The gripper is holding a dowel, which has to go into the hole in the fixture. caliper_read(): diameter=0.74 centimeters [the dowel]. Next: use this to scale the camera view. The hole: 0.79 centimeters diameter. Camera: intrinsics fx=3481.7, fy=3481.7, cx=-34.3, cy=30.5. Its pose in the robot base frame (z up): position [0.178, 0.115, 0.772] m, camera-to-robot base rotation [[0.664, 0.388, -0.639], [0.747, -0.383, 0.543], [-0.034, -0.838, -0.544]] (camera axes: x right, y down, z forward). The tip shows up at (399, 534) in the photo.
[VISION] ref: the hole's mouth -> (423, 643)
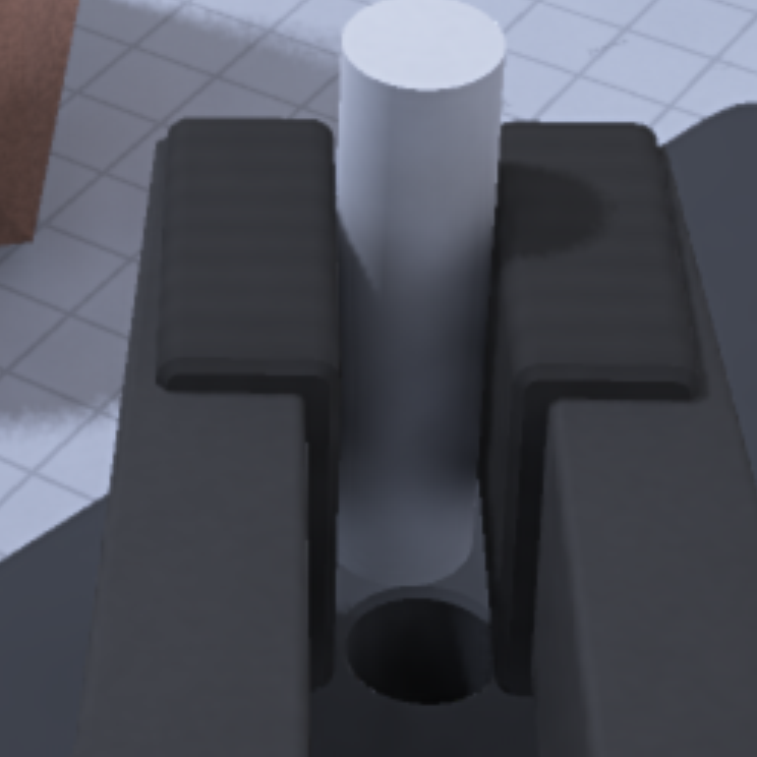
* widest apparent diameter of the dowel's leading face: 148 px
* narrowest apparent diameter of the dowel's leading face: 101 px
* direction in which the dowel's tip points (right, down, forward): [0.04, 0.82, 0.57]
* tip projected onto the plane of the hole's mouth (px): (394, 641)
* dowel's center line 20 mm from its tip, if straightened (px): (413, 212)
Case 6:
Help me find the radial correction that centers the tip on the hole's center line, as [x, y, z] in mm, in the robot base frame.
[1.2, 0.9, 0.0]
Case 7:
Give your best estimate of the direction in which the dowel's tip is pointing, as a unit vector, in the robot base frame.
[-0.03, 0.03, -1.00]
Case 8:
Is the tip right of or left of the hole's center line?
left
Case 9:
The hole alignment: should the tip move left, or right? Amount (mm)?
1 mm right
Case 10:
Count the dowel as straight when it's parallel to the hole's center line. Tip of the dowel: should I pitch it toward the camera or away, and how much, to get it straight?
Toward, 2°
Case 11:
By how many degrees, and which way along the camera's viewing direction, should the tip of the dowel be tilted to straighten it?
2° toward the camera
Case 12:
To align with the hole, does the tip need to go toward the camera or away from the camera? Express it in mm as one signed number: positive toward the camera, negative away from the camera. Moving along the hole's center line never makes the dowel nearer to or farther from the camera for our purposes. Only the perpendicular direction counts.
0
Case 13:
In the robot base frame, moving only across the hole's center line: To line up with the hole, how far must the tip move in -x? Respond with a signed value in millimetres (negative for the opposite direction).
-1
